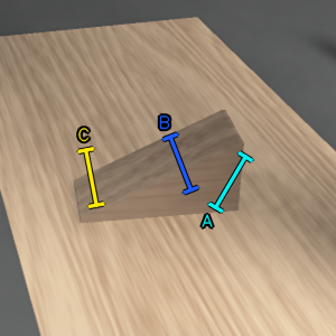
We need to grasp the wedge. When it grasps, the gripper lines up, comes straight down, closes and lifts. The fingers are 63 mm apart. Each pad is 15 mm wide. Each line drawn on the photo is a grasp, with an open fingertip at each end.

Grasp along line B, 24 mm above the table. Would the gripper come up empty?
No.
